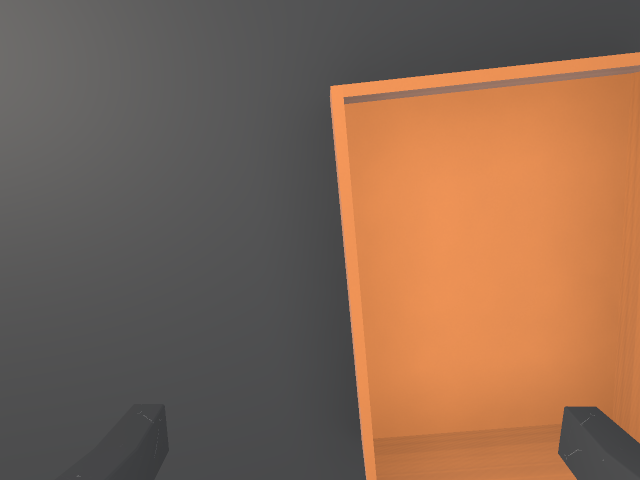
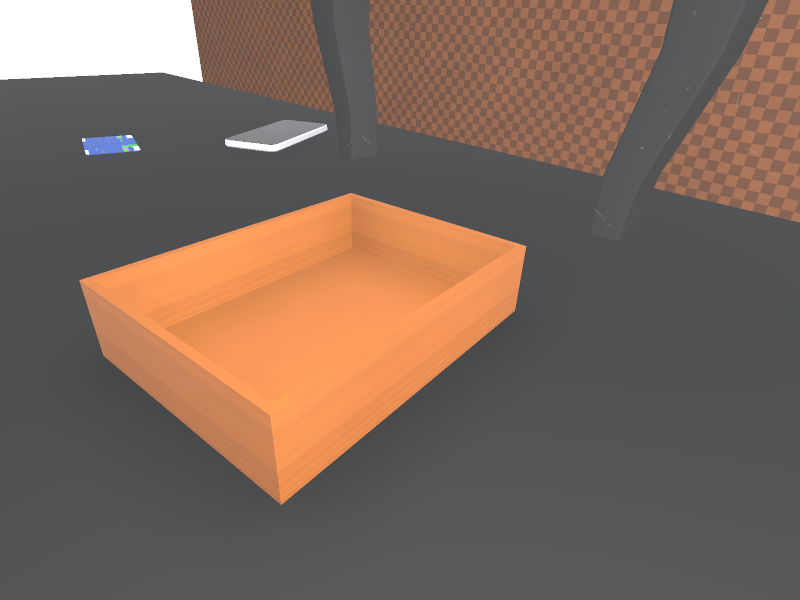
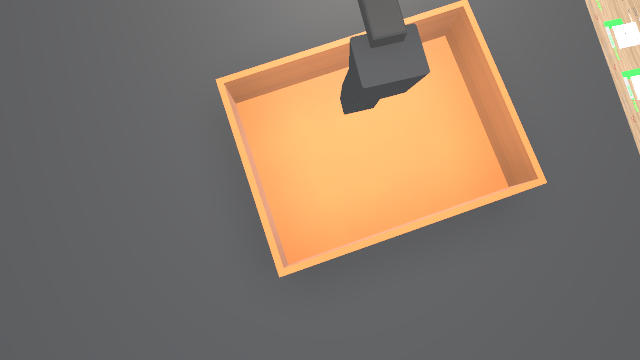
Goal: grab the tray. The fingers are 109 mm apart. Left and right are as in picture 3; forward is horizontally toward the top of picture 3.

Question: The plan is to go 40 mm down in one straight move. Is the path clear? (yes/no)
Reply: yes
